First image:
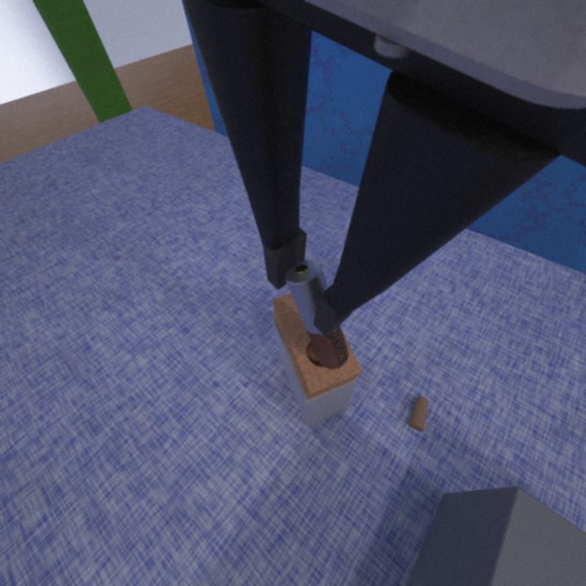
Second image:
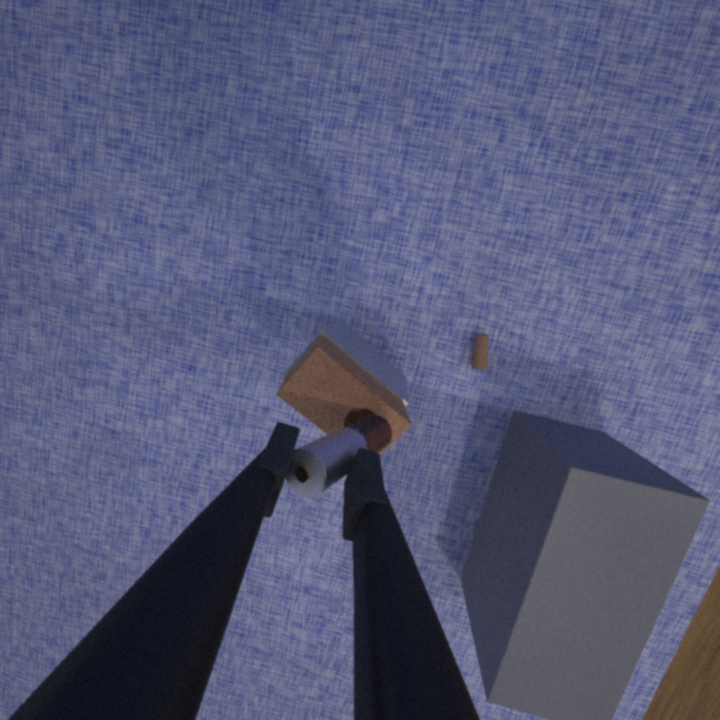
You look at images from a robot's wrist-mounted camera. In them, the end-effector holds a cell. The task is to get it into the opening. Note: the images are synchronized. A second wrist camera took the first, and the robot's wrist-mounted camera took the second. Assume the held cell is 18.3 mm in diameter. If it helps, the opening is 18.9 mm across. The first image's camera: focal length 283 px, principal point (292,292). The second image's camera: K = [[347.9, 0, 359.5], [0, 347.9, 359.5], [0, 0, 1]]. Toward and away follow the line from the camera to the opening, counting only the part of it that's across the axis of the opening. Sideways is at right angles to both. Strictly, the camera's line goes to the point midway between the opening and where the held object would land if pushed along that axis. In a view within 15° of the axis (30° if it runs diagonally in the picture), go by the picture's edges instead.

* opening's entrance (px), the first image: (321,351)
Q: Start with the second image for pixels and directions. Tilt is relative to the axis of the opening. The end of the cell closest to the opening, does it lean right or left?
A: It leans right.
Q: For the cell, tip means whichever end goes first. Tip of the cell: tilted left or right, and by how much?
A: Right by 26°
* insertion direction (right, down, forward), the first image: [-0.01, 0.46, 0.89]
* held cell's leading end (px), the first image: (333,356)
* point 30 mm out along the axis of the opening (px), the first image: (327,335)
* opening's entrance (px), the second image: (361,424)
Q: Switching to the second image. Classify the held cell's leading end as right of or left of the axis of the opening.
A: right
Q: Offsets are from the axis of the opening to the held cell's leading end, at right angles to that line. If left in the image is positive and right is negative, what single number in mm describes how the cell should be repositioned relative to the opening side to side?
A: +7.6 mm
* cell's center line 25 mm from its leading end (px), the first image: (323,328)
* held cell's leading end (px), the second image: (376,431)
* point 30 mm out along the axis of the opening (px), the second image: (363,454)
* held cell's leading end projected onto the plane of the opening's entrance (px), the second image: (375,426)
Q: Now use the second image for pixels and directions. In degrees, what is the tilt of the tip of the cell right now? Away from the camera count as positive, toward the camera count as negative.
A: +16°
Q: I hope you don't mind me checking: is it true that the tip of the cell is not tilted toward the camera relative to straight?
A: Yes
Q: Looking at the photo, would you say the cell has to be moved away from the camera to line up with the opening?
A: No
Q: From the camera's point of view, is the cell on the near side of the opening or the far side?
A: The far side.
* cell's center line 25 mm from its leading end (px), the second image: (354,444)
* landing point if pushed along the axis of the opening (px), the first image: (332,358)
